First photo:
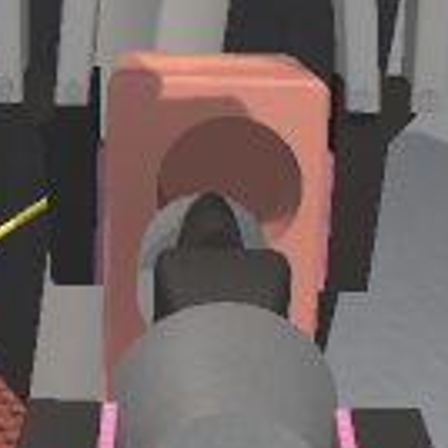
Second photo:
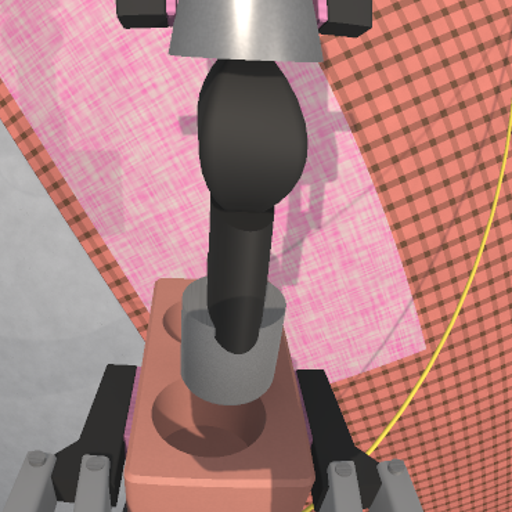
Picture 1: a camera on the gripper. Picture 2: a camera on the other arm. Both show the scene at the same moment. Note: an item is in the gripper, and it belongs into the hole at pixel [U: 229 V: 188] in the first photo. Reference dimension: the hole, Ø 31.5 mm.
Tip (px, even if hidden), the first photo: (203, 254)
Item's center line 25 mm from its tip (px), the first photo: (207, 287)
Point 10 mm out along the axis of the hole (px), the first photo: (232, 198)
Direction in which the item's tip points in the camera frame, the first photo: [0.11, -0.19, 0.97]
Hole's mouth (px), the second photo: (209, 412)
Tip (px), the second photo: (226, 373)
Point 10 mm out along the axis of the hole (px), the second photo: (211, 385)
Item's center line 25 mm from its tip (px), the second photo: (234, 302)
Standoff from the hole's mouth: 1.6 mm
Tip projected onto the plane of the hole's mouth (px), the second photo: (226, 377)
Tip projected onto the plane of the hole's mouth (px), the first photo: (203, 253)
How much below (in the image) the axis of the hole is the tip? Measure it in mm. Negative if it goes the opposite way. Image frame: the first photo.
14.5
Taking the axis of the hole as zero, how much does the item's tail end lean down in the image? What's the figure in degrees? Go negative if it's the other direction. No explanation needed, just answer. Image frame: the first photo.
-1
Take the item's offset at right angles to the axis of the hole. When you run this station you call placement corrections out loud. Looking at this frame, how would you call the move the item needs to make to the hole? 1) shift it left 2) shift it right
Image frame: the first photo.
2
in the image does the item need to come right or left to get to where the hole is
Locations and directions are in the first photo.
right
